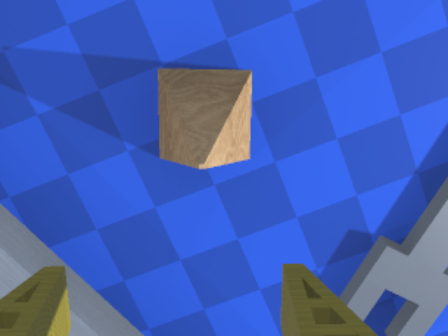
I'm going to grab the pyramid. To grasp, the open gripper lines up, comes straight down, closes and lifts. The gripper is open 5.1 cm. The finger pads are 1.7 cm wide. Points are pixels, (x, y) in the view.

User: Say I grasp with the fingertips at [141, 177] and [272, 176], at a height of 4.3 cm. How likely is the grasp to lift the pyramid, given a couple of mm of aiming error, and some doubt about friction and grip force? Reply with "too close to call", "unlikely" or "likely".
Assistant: likely
